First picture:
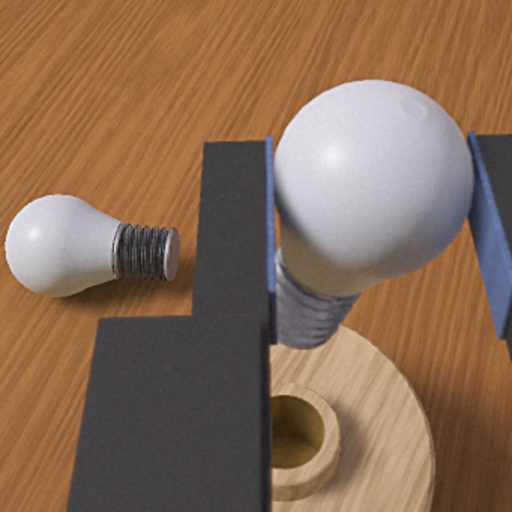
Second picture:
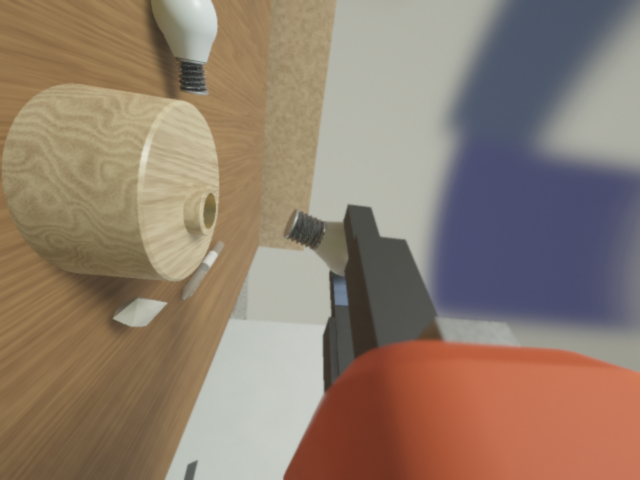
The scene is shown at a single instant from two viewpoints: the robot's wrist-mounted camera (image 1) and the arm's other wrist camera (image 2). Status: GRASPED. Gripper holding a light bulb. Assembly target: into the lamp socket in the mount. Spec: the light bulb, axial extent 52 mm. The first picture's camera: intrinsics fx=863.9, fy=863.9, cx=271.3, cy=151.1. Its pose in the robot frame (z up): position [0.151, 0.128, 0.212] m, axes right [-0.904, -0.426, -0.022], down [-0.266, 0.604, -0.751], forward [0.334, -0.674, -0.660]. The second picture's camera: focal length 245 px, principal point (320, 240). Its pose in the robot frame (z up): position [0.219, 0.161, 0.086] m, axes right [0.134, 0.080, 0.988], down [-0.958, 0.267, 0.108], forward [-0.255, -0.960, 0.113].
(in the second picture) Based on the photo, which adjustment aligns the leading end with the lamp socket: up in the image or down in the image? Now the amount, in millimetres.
up, 1.3 mm
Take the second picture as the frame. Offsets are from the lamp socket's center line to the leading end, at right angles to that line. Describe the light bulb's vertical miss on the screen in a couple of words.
Too far down
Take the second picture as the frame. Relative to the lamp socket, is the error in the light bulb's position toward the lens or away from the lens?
Away from the lens
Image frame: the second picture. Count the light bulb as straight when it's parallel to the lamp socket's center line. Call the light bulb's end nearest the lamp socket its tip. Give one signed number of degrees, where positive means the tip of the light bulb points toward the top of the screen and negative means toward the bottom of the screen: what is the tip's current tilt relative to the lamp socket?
16.7
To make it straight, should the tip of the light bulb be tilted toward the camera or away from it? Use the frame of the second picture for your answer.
The tip should be tilted 11.4° away from the camera.
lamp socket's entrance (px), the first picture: (283, 430)
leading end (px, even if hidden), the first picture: (293, 313)
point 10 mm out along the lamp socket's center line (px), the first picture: (283, 404)
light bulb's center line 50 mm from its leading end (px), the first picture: (408, 117)
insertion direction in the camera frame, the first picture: [0.02, 0.75, 0.66]
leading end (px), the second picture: (289, 223)
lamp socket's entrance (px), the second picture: (210, 211)
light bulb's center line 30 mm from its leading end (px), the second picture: (339, 244)
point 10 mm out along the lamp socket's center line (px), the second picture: (231, 213)
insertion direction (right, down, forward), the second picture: [-0.99, -0.11, -0.11]
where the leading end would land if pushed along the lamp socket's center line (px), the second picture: (211, 214)
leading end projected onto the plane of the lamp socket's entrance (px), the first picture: (294, 426)
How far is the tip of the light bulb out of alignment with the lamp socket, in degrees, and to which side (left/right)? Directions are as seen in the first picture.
20.1 degrees, left
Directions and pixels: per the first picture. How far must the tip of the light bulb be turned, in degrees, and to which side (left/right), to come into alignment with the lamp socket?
20.1 degrees, right
